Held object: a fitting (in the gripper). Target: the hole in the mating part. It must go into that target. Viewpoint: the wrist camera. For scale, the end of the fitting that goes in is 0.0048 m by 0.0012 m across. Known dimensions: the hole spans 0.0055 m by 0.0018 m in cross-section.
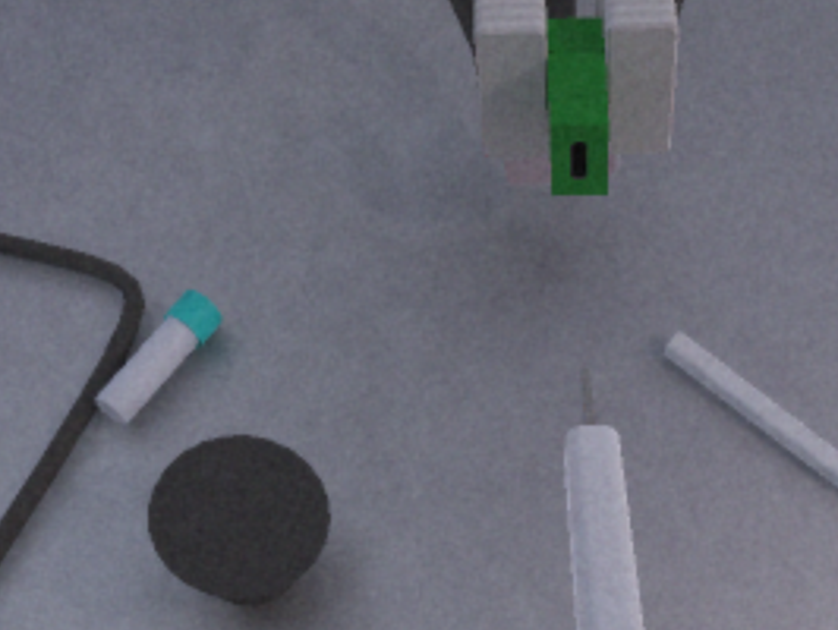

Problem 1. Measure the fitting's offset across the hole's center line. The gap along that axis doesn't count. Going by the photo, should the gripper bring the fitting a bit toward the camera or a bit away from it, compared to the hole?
A bit toward the camera, 1.9 mm.

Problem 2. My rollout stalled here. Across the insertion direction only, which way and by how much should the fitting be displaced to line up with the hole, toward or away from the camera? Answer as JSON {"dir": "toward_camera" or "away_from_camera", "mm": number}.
{"dir": "toward_camera", "mm": 1.9}

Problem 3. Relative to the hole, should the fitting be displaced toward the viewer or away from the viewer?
Toward the viewer

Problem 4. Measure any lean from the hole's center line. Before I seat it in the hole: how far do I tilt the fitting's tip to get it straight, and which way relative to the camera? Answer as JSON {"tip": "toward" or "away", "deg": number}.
{"tip": "toward", "deg": 16}

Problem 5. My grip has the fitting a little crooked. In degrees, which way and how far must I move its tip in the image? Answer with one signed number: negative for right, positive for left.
-2°

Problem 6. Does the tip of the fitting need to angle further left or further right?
Further right

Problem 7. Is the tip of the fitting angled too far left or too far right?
Too far left
